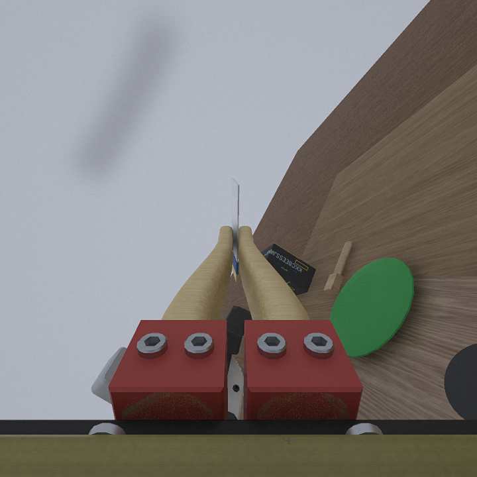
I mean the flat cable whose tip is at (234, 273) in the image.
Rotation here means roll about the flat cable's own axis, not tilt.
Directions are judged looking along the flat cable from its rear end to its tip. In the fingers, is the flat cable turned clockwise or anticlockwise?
anticlockwise
